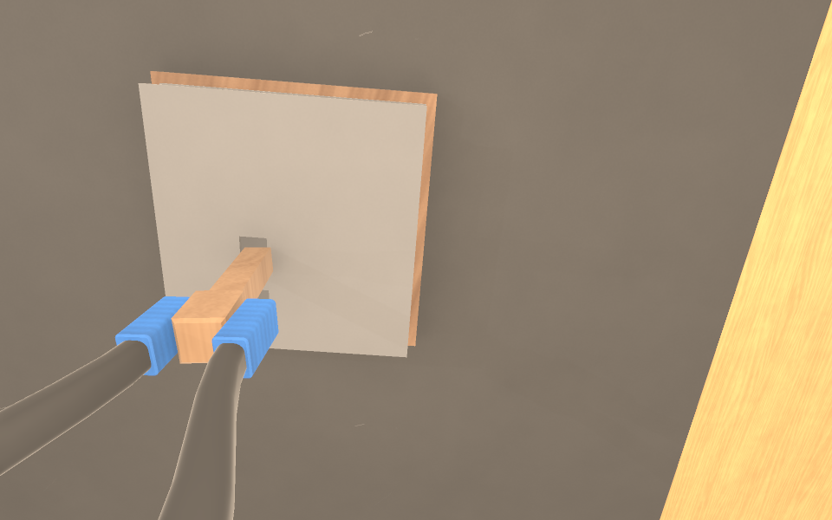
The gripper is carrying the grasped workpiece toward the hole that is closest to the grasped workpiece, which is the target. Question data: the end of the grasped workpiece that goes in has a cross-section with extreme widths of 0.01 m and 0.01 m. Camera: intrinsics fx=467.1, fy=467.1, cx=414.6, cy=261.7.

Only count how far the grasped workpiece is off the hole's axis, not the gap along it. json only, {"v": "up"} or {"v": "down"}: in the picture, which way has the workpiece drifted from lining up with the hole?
{"v": "down"}

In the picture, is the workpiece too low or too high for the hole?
It's too low in the picture.

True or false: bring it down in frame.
False

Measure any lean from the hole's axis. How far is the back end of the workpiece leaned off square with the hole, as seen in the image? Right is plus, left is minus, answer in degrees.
4°

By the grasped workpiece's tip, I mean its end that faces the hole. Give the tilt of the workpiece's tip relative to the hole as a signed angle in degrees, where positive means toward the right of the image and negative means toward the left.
-4°

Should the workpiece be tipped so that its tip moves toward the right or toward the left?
Its tip should move toward the right.

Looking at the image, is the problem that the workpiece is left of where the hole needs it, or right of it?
It's right of it.

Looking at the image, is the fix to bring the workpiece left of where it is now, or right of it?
The fix is to bring it left.
